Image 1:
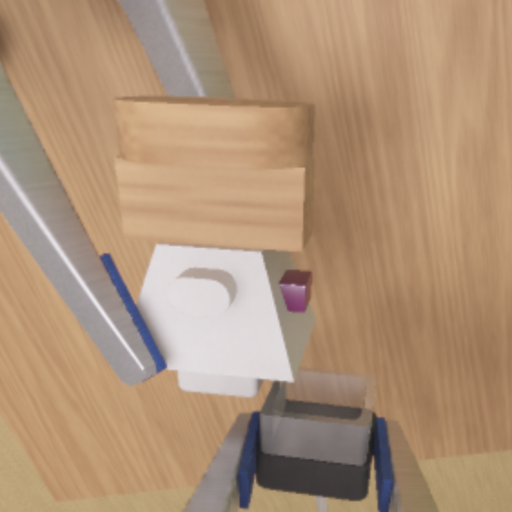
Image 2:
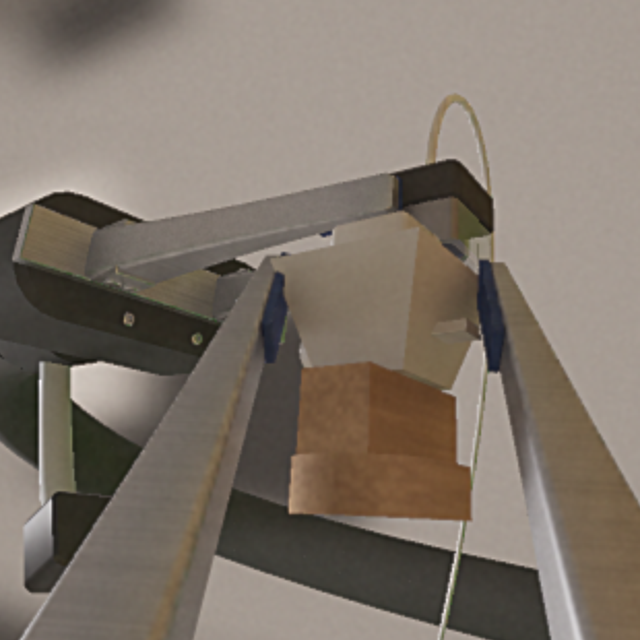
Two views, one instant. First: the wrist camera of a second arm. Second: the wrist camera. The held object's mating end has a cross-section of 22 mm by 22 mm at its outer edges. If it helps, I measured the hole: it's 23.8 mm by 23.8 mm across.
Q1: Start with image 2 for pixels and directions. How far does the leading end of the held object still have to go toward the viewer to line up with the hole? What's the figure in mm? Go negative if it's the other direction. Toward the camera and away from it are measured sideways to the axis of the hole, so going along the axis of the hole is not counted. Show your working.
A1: Image 2: tip at [387, 234], hole at [429, 262]
Image 1: tip at [227, 376], hole at [321, 393]
Let g be the gap along the axis, d the offset away from image 2's camera, and s the offset to the right in image 2
s ≈ -11.6 mm
In image 2 it looks -7.4 mm out along the axis: 0.93 g + 0.36 d + 0.01 s = -7.4
In image 1 it looks -27.0 mm across the axis (right is positive): 0.83 d + 0.55 s = -27.0
Solving: g = 1.8 mm, d = -24.8 mm
Final answer: -24.8
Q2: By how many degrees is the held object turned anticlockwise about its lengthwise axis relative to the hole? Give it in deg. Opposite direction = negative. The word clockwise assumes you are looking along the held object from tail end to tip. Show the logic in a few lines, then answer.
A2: Across its tip, its midline runs from [353, 241] to [423, 226]
Matched to the hole, that would run from [353, 241] to [424, 226]
So it's rolled about 1° anticlockwise
Final answer: 1
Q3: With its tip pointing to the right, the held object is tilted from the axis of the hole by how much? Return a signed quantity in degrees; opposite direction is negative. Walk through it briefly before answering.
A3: Tip at [387, 234]
50 mm back along its center line: [384, 430]
If it were straight, that would be at [381, 430]
The difference has a component of 2.5 px to the right
At about 4.31 px/mm, that's 2.5 / 4.31 = 0.6 mm
Its tail end leans asin(0.6 / 50) = 1° that way, so its tip points to the left
Final answer: -1
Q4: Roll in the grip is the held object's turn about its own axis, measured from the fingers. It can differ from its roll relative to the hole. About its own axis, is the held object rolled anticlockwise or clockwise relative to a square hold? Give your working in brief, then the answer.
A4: Across its tip, its midline runs from [353, 241] to [423, 226]
Square in the fingers, that would run from [347, 233] to [427, 234]
So it's rolled about 30° anticlockwise
Final answer: anticlockwise
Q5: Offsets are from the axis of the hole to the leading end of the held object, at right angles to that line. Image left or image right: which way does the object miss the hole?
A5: Image left
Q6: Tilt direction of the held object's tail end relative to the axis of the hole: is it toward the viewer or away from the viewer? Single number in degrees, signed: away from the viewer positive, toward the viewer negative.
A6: 0
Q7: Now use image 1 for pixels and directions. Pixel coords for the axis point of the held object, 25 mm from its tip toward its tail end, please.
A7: [224, 290]
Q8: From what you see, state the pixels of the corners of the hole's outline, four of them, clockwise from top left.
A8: [288, 369], [367, 378], [360, 421], [270, 410]
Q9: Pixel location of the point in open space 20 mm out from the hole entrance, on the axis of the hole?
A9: [325, 326]
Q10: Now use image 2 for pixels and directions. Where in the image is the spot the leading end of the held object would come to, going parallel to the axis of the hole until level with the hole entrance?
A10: [387, 228]
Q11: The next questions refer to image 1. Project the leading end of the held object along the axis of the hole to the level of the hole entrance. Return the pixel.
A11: [227, 381]
